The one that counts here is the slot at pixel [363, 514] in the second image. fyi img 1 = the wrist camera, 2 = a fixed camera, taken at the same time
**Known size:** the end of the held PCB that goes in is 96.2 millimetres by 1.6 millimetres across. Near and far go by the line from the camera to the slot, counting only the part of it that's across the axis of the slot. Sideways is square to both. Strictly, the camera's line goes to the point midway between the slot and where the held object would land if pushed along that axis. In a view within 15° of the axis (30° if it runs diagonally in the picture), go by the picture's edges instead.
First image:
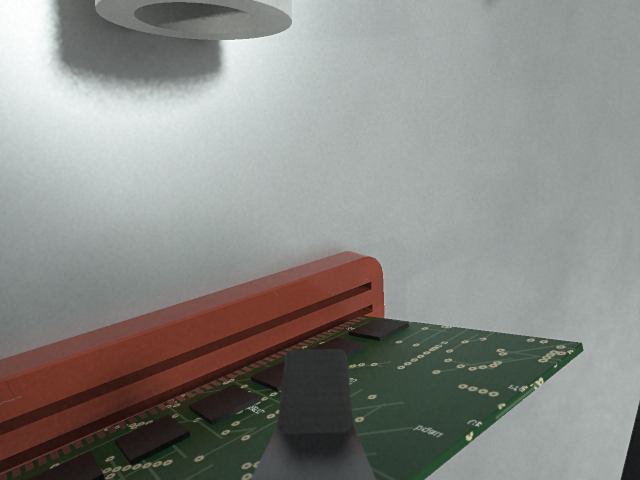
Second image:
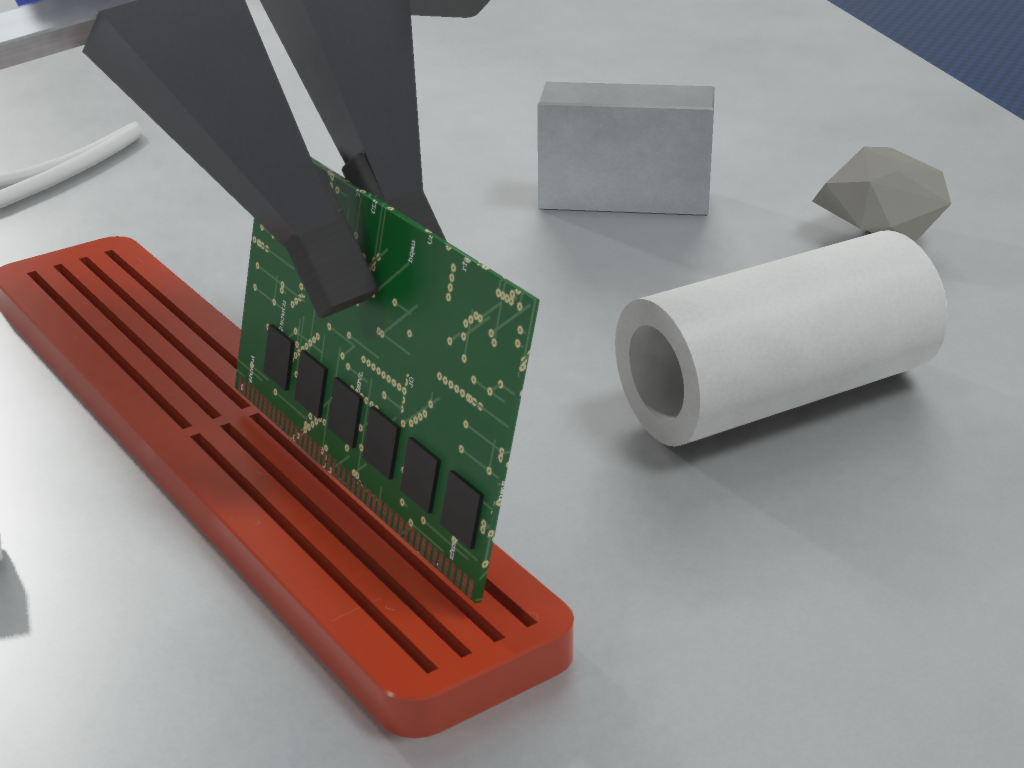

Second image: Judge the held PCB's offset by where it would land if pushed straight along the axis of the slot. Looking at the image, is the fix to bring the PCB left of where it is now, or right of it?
The fix is to bring it right.

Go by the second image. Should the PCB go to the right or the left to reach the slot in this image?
The right

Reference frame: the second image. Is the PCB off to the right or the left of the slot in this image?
The left

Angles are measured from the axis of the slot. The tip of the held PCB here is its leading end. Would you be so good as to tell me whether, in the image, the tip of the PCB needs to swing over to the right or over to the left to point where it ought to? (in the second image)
It needs to swing 12° over to the right.

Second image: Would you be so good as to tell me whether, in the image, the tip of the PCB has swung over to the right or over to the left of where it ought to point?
It has swung 12° over to the left.

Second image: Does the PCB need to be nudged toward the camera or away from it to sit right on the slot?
Toward it

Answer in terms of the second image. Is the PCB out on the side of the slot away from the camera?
Yes

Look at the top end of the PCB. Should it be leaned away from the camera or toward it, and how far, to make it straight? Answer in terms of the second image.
Toward the camera, 6 degrees
